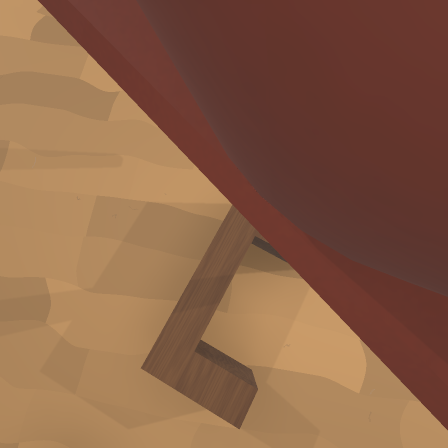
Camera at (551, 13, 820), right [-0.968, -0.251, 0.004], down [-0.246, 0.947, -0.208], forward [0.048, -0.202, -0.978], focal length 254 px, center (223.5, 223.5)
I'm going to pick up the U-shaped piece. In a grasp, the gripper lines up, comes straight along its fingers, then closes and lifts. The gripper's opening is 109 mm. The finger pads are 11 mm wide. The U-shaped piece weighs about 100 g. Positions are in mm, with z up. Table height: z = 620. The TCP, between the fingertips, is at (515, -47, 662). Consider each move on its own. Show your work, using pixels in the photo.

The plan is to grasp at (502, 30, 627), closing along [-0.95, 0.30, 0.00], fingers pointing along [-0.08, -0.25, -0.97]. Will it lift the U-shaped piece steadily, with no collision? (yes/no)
Open fingertips: (218, 278) and (349, 363)
Their height above the table: 7 mm
Way in: a finger hits the U-shaped piece at (207, 293).
Answer: no

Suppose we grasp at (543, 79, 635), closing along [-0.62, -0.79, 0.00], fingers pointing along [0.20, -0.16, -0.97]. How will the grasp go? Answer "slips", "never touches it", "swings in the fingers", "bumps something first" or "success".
Open fingertips: (140, 438) and (272, 326)
Their height above the table: 15 mm
Way in: clear.
The fingers overlap it by 20 mm from their tips.
Width at the pads: 31 mm
Once gripped, the pads press on it head-on.
Weight: about 100 g
Center of mass: (228, 291)
The pads can hold that.
Answer: success

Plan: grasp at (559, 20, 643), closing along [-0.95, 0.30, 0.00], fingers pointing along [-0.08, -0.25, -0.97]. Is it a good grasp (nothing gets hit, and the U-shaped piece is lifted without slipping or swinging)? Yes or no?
Open fingertips: (142, 243) and (278, 331)
Their height above the table: 23 mm
Way in: clear.
The fingers overlap it by 11 mm from their tips.
Width at the pads: 23 mm
Once gripped, the pads press on it head-on.
Weight: about 100 g
Center of mass: (228, 291)
The pads can hold that.
Answer: Yes

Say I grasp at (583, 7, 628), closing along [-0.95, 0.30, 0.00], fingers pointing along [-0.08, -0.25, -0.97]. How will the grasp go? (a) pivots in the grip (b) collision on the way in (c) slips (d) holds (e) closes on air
Open fingertips: (124, 221) and (244, 298)
Their height above the table: 8 mm
Way in: clear.
The fingers overlap it by 28 mm from their tips.
Width at the pads: 23 mm
Once gripped, the pads press on it head-on.
Weight: about 100 g
Center of mass: (228, 291)
The pads can hold that.
Answer: d

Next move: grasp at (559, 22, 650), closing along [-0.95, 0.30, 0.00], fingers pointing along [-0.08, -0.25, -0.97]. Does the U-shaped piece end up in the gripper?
Open fingertips: (139, 244) and (280, 336)
Their height above the table: 30 mm
Way in: clear.
The fingers overlap it by 4 mm from their tips.
Width at the pads: 23 mm
Once gripped, the pads press on it head-on.
Weight: about 100 g
Center of mass: (228, 291)
The pads can hold that.
Answer: Yes.
